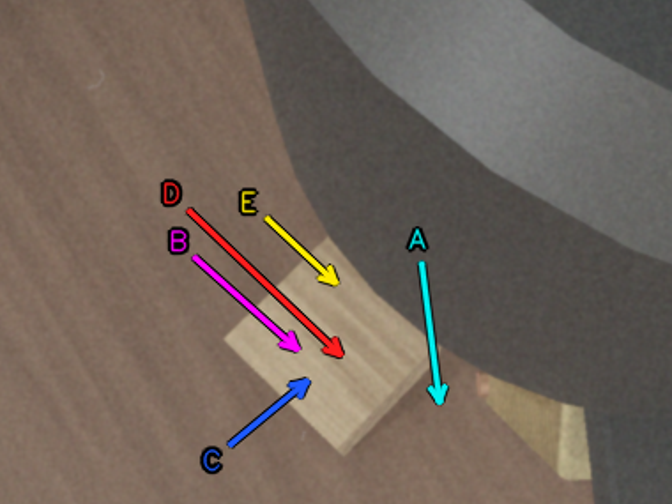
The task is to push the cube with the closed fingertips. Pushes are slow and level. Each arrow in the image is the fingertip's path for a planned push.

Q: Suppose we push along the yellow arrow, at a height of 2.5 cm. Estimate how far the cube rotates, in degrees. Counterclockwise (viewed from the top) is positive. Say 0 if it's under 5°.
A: -22
